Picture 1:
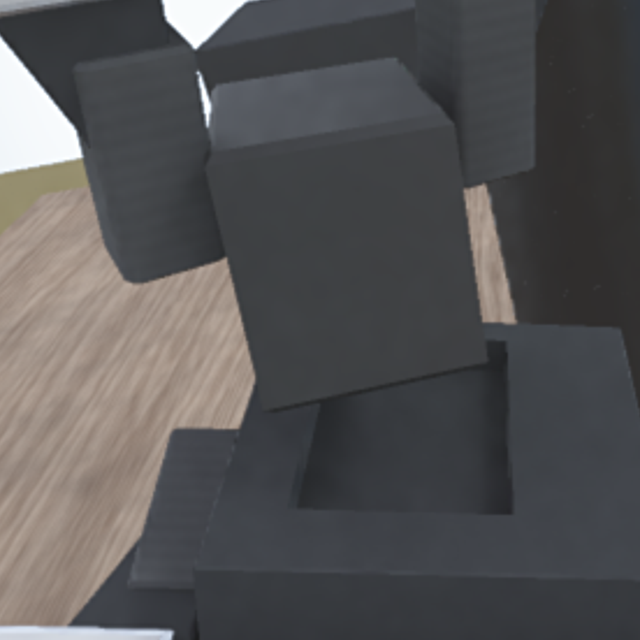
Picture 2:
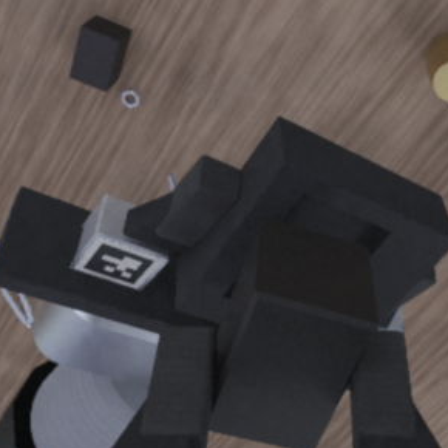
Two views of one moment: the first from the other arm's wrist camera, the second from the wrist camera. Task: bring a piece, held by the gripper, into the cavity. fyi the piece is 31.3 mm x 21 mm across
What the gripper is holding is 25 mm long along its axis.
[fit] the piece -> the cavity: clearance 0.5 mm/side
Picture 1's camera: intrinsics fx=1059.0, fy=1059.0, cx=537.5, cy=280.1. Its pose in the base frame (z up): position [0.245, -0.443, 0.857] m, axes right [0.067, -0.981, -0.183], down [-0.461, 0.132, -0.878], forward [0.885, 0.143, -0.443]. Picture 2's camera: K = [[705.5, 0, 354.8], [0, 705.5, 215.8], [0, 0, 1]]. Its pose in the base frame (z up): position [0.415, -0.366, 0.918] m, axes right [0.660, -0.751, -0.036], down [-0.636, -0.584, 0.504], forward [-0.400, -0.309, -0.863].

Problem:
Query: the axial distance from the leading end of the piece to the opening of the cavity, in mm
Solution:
10.8 mm
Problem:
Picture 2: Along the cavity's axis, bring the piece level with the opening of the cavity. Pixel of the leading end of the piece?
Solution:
[284, 255]
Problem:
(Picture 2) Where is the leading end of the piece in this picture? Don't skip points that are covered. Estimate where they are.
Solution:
[288, 293]
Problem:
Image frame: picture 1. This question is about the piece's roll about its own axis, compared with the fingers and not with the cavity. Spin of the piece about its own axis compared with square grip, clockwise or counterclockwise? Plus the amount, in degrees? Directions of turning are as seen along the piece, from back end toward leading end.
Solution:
Clockwise, 17 degrees
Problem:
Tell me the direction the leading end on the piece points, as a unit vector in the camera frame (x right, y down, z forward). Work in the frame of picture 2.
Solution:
[-0.06, -0.50, 0.86]
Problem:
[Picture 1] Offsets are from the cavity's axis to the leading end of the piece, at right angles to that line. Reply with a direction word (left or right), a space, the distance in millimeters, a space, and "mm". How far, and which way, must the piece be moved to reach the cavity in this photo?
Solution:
right 5.5 mm
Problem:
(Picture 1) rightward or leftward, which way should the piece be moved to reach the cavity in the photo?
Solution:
rightward
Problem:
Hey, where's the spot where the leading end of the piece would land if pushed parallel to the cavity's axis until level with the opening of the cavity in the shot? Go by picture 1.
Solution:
[361, 411]
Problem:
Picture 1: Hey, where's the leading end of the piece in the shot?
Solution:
[360, 327]
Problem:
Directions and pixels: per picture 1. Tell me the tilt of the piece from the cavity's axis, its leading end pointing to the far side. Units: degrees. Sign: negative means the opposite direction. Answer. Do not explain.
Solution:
-7
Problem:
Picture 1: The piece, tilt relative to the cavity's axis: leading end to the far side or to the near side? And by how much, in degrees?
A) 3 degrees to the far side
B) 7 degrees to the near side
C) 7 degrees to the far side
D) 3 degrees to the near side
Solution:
B
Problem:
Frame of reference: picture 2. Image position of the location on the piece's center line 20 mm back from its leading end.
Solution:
[286, 362]
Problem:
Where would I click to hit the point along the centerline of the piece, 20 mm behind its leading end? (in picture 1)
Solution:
[326, 145]
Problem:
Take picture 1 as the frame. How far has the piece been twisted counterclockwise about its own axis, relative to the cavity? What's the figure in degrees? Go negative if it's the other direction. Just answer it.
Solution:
13
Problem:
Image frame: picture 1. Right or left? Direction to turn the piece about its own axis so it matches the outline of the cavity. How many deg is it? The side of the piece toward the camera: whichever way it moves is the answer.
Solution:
Left, 13 degrees
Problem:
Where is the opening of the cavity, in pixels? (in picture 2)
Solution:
[306, 264]
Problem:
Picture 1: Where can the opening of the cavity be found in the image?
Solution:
[410, 413]
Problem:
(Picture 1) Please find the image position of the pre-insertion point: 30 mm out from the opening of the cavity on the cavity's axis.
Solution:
[417, 162]
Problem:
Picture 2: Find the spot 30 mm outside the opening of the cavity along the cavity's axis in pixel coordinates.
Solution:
[322, 381]
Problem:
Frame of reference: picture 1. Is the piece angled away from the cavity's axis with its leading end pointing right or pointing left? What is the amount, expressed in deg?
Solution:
Right, 10 degrees
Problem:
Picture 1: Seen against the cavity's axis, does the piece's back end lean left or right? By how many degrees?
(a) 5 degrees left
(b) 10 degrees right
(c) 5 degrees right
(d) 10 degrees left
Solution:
d
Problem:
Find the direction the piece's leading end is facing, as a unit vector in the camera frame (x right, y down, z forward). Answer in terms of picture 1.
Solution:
[0.11, 0.91, 0.39]
